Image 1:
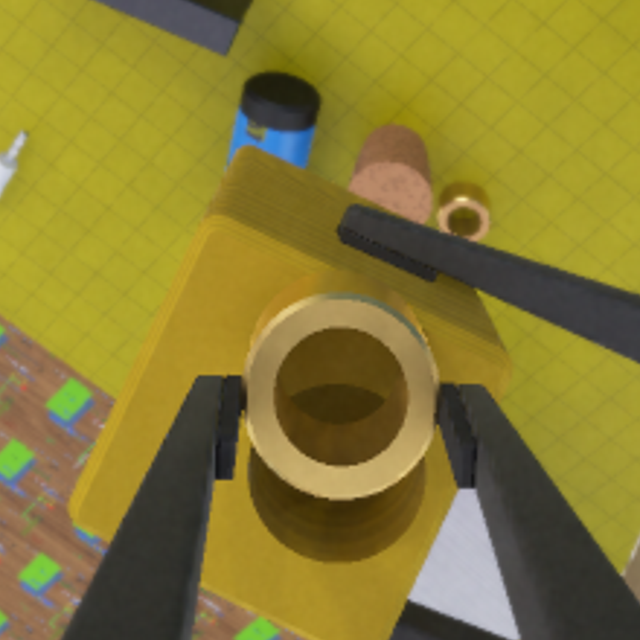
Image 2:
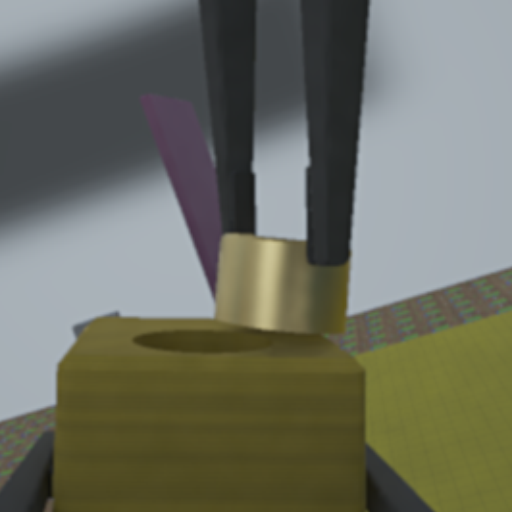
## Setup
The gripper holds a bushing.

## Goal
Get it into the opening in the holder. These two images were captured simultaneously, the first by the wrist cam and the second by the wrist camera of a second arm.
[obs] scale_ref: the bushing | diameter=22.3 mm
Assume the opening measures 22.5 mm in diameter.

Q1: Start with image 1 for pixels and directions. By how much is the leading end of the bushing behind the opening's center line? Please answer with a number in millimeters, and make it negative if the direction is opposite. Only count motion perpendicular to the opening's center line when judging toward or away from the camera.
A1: -14.7

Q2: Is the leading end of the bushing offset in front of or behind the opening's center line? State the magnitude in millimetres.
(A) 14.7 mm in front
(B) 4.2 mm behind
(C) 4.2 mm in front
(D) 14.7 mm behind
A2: A

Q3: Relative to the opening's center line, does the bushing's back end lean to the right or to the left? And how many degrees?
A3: 0 deg

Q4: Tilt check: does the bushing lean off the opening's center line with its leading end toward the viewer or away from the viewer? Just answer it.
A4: Away

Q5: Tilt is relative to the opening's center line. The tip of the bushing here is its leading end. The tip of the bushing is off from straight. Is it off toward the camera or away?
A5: away
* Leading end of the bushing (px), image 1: (338, 361)
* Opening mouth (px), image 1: (336, 473)
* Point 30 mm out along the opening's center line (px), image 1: (341, 616)
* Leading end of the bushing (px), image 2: (279, 324)
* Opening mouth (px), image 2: (202, 340)
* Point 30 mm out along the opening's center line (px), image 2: (204, 154)
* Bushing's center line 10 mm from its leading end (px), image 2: (284, 265)
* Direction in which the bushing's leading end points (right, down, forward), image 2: [-0.10, 0.99, -0.10]
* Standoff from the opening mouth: 1.9 mm
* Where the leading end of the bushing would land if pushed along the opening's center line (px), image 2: (279, 335)
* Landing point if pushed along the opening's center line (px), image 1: (337, 356)
